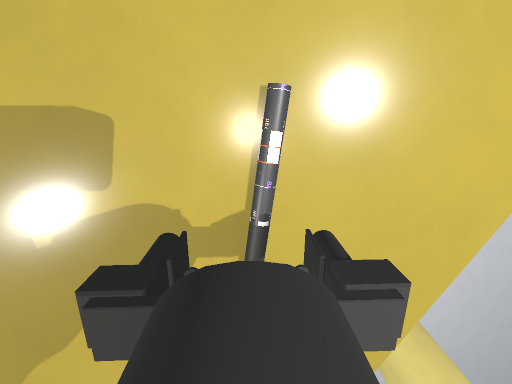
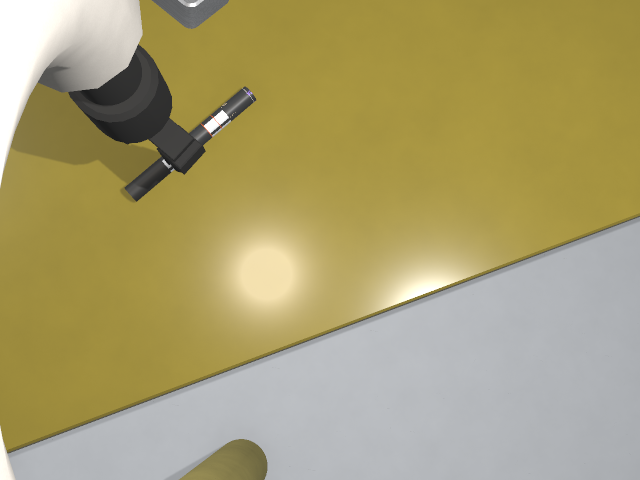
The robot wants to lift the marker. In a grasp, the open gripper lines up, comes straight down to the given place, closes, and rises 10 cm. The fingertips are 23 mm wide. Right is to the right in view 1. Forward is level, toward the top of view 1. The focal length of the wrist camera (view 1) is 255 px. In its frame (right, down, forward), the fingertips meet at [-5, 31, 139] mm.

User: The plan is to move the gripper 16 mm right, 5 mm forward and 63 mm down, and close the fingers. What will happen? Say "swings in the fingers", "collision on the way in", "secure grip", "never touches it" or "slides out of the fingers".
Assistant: secure grip
